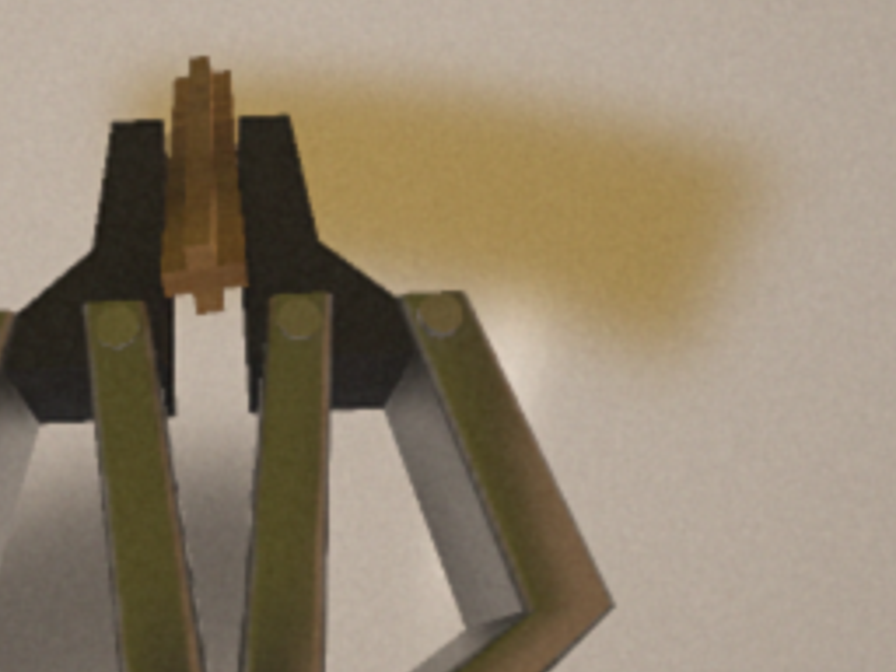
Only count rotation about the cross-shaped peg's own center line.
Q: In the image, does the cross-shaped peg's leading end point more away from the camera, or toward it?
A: Away
